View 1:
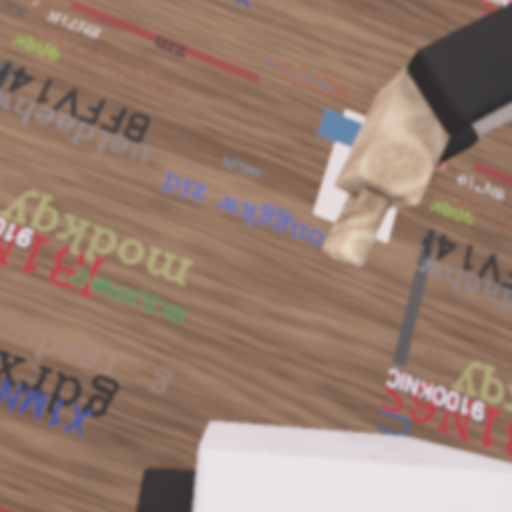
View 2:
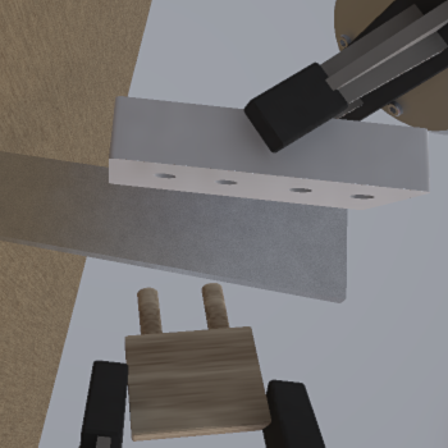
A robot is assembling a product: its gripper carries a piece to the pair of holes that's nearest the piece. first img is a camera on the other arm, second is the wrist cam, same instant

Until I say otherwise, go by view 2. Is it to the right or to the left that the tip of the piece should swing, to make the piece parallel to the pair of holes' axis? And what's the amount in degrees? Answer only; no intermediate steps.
right, 12.0°
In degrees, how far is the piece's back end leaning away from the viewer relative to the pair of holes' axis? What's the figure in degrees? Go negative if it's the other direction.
-20.9
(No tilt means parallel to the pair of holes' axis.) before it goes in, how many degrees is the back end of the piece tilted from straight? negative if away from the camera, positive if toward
+20.9°
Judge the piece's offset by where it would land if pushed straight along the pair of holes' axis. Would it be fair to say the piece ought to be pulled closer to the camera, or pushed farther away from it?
pulled
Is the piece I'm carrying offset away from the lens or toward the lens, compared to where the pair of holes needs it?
It's offset away from the lens.
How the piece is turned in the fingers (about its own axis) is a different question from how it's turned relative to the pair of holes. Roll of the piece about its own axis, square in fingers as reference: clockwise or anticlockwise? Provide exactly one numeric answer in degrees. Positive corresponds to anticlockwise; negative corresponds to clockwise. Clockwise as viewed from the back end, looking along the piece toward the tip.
1.5
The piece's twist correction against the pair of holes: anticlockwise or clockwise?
The twist correction is clockwise.
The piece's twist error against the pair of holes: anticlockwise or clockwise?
The twist error is anticlockwise.
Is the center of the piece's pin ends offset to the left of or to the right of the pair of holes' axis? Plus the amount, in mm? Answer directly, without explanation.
left, 2.1 mm
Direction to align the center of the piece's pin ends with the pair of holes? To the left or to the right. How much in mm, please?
right, 2.1 mm
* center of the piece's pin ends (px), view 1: (340, 259)
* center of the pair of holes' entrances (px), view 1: (342, 437)
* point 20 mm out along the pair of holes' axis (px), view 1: (347, 309)
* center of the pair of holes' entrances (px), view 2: (195, 179)
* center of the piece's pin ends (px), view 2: (179, 288)
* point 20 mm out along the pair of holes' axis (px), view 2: (189, 254)
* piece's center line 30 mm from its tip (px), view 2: (197, 417)
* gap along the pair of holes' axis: 28.7 mm
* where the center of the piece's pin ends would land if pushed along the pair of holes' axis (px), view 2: (187, 179)
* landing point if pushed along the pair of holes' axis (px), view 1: (332, 435)
